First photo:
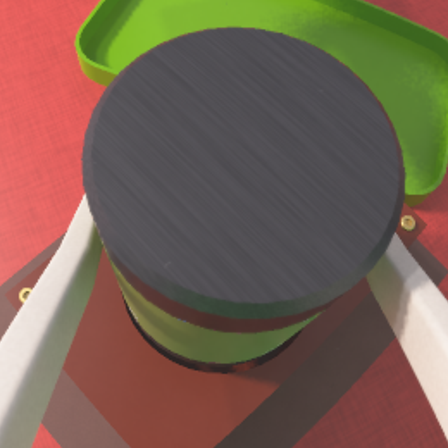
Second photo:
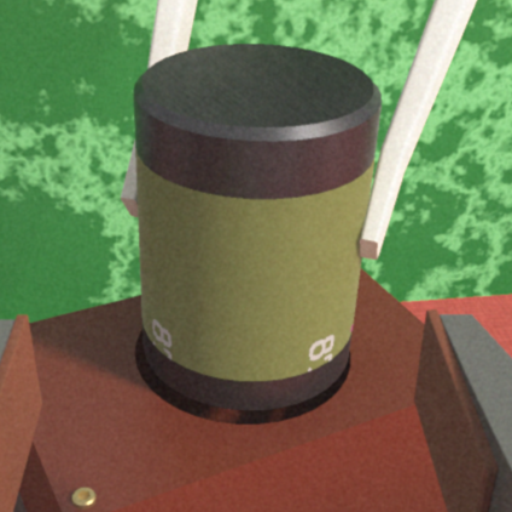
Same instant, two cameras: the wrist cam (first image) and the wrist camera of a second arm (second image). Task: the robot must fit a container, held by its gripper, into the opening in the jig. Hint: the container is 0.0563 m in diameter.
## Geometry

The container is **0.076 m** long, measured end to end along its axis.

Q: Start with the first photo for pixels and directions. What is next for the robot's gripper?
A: It's lined up and straight, so guide it straight in.
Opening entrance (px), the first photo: [220, 273]
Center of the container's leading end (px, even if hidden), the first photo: [217, 272]
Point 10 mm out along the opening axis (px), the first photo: [223, 264]
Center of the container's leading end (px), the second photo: [245, 345]
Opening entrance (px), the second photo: [242, 349]
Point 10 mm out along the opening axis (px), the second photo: [243, 319]
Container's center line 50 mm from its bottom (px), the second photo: [253, 182]
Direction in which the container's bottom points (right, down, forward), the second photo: [-0.02, 0.84, 0.55]
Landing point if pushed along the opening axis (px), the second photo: [245, 349]
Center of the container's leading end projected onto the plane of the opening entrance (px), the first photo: [217, 273]
